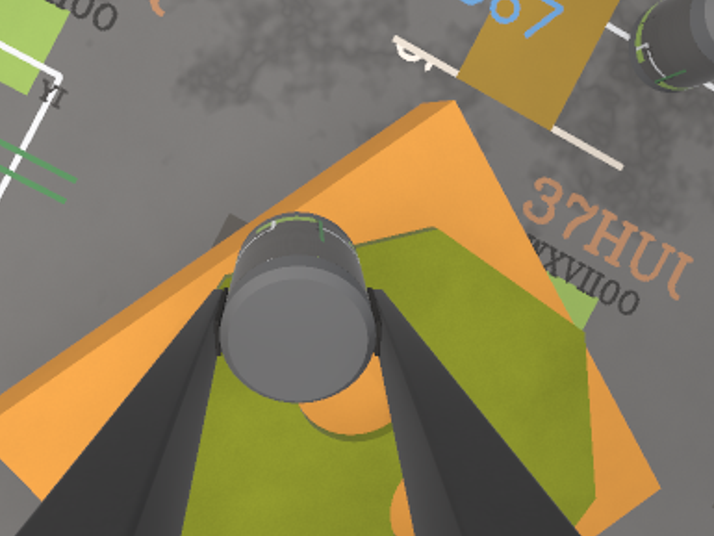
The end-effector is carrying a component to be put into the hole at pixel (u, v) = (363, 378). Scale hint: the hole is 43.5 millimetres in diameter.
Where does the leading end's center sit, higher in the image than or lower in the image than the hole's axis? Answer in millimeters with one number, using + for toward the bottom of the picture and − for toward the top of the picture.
-38
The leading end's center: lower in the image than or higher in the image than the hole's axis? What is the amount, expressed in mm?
Higher, 38 mm
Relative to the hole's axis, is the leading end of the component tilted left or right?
Right
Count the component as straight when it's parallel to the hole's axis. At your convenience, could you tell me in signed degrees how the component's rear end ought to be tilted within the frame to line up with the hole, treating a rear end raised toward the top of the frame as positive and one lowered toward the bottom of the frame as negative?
+9°
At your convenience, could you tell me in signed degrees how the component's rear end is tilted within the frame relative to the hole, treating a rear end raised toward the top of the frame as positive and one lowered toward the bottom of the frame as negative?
-9°
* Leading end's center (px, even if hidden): [297, 267]
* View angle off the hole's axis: 30°
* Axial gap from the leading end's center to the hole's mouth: 7 mm
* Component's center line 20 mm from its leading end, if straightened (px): [313, 286]
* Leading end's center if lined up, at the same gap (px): [369, 387]
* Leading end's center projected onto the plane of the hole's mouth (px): [293, 262]
